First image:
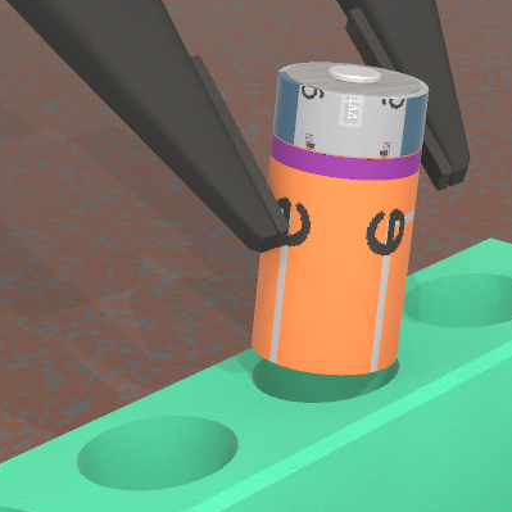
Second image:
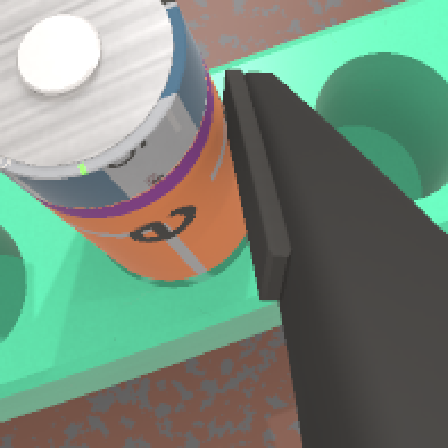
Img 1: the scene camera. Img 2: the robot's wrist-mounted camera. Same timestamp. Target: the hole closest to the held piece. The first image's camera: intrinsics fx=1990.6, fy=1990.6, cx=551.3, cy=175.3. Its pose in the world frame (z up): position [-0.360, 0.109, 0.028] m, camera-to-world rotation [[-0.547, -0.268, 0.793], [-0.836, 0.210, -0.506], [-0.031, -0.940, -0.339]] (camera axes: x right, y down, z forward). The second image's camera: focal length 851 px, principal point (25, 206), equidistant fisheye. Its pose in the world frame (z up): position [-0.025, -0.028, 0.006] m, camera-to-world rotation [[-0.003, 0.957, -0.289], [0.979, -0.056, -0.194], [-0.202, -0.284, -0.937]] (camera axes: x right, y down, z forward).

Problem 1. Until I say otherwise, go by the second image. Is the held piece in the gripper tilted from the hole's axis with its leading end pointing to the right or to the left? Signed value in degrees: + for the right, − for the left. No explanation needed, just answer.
+11
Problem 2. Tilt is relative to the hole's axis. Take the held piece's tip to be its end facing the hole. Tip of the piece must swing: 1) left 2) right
1
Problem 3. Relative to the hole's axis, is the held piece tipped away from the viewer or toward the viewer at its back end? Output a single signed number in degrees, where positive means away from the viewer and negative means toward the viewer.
+1
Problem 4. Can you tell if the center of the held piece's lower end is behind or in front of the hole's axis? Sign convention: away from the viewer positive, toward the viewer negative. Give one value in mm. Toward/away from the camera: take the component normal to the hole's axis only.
0.0
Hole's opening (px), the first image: (325, 369)
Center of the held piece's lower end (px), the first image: (324, 350)
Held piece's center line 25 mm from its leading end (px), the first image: (339, 216)
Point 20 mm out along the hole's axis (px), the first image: (318, 266)
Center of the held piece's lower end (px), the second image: (172, 198)
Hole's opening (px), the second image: (173, 205)
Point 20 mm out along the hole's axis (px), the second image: (168, 163)
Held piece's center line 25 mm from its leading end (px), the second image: (128, 141)
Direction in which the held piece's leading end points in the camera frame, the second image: [0.38, 0.28, 0.88]
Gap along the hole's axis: 3.8 mm
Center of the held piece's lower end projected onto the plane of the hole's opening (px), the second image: (173, 205)
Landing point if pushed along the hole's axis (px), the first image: (325, 369)
